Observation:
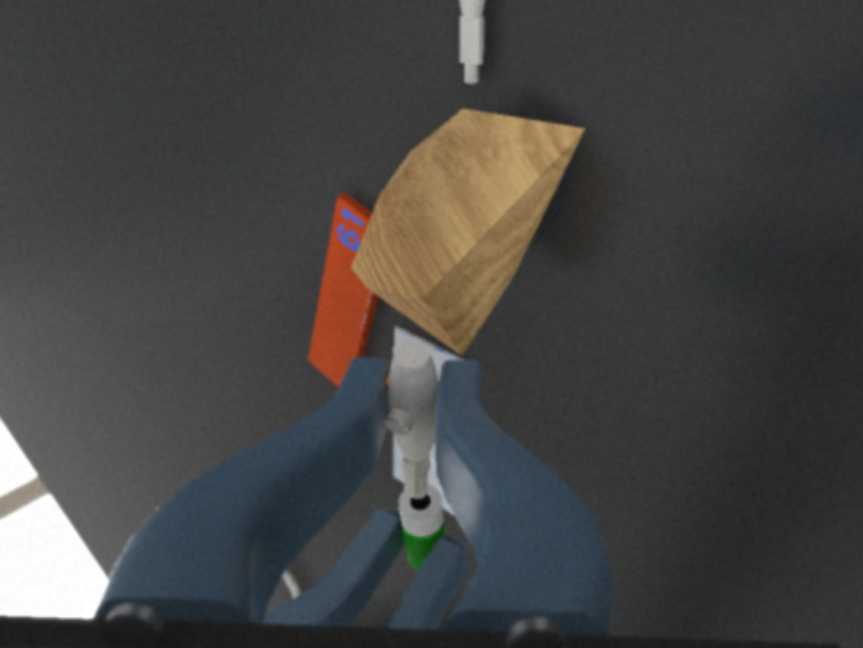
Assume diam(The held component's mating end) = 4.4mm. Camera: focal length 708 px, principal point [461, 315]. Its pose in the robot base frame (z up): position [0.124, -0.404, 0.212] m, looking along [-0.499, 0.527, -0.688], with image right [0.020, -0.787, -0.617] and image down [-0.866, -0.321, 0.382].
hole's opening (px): [420, 501]
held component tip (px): [418, 489]
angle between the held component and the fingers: 57°
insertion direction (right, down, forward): [0.03, 0.75, 0.66]
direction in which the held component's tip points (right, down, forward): [-0.03, 0.62, 0.78]
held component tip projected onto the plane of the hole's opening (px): [420, 505]
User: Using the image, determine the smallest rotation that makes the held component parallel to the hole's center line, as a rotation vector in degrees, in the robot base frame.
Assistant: [-1, 6, 9]
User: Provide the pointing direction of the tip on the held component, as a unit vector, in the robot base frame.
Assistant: [-0.93, 0.24, -0.28]
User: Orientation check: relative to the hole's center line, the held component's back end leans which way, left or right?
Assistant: right
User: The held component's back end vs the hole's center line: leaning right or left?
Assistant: right
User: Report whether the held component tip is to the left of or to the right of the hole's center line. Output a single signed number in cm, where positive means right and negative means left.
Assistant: -0.02
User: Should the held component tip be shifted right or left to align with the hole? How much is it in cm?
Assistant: right, 0.02 cm
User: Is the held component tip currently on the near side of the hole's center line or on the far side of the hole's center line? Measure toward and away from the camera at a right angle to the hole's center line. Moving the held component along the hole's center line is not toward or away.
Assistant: near side
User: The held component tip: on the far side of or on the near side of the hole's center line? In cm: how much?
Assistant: near side, 0.11 cm
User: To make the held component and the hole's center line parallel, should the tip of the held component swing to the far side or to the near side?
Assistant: near side
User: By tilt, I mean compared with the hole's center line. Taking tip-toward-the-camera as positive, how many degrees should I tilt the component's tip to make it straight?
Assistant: 11 degrees
